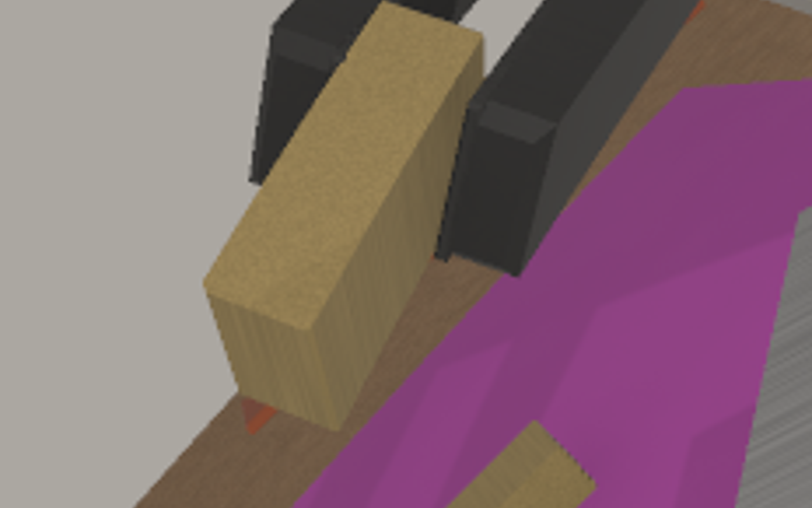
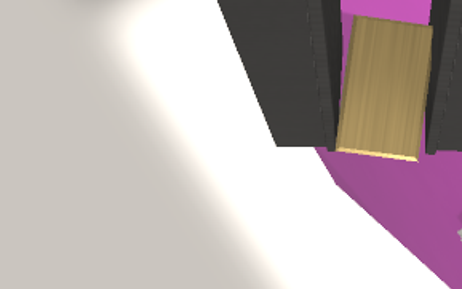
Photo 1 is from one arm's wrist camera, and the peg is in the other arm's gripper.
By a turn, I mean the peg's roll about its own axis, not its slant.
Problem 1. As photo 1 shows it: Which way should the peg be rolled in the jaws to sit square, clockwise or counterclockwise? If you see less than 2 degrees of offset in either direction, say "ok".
clockwise

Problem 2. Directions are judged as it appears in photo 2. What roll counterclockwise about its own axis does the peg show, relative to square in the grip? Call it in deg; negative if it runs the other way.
-6

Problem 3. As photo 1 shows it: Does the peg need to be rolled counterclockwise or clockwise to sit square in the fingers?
clockwise
